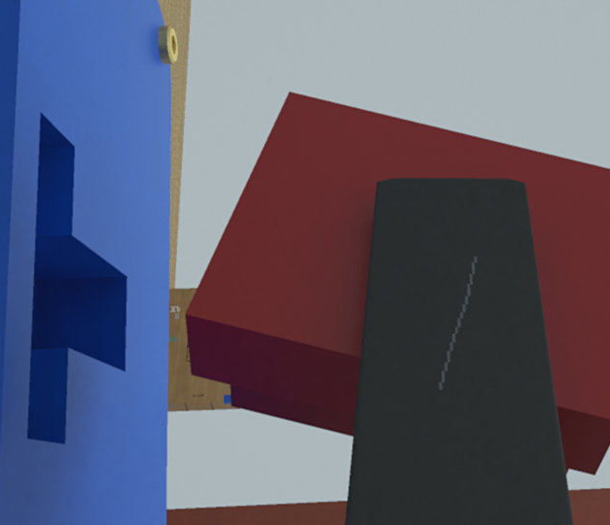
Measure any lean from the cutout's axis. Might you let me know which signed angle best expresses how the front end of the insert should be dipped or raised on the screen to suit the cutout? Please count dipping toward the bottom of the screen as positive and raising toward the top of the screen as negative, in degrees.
+16°
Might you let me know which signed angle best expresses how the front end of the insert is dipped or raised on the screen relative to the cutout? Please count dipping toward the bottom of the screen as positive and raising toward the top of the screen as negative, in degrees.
-16°
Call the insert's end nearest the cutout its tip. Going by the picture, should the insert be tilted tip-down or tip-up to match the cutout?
tip-down
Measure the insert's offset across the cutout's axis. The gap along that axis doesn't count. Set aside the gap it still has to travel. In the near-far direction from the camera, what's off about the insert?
It's too near the camera.
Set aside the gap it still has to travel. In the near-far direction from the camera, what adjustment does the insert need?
Move it farther from the camera.
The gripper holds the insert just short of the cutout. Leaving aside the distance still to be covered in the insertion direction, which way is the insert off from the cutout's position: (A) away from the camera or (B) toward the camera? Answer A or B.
B
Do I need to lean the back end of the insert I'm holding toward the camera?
No.
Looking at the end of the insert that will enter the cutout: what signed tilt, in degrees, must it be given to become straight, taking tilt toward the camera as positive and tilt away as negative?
3°
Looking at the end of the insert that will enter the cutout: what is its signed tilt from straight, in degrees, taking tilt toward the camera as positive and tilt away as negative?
-3°
